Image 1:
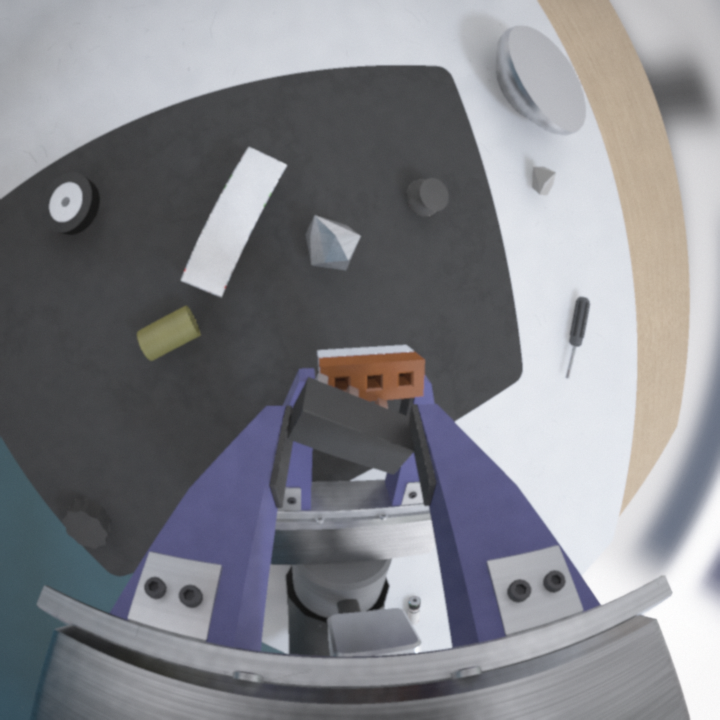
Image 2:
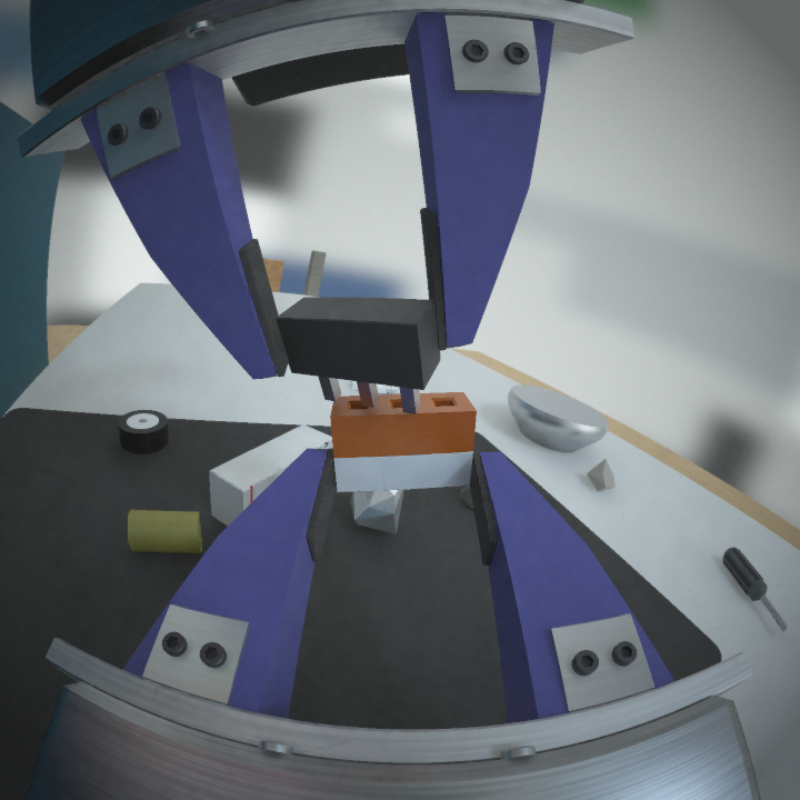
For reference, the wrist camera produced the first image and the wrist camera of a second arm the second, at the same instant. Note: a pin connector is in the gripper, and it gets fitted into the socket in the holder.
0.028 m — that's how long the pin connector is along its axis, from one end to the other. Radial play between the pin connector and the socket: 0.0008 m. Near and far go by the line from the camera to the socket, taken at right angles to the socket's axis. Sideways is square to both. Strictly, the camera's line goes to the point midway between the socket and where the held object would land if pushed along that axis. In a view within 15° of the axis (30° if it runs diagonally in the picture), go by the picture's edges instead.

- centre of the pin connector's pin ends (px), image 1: (351, 390)
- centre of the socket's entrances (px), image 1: (374, 382)
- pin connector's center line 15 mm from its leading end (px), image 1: (351, 418)
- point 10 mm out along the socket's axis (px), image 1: (380, 392)
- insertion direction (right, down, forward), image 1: [-0.16, -0.27, 0.95]
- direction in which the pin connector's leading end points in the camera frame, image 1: [-0.03, -0.52, 0.86]
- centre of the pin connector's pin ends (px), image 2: (370, 402)
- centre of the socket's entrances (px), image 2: (402, 403)
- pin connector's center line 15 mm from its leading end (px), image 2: (360, 355)
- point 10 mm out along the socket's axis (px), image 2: (402, 368)
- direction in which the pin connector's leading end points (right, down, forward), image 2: [0.12, 0.79, 0.60]
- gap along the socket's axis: 1 mm
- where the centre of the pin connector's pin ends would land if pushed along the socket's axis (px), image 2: (370, 407)
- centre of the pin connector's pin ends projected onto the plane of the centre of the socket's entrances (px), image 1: (351, 389)
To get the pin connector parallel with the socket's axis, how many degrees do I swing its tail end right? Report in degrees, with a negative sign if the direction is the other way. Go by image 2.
7
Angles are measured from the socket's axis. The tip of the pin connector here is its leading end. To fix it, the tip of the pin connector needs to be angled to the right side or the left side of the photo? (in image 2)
It needs to be angled to the left side.
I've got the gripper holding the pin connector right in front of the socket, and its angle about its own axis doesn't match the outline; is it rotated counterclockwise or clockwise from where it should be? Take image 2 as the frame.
It's rotated 28° clockwise from where it should be.
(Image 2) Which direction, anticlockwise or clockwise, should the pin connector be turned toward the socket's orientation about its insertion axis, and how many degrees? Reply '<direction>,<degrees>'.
anticlockwise,28
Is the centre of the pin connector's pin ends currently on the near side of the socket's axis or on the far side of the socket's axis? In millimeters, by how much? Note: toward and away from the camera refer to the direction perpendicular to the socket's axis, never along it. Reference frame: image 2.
2 mm to the near side
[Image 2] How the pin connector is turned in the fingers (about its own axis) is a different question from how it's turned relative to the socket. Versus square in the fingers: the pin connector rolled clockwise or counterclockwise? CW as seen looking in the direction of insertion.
clockwise
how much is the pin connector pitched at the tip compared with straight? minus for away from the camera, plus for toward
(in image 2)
-16°
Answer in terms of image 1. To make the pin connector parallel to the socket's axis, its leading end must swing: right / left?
left
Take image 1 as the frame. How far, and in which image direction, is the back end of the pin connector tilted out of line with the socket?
13° to the left
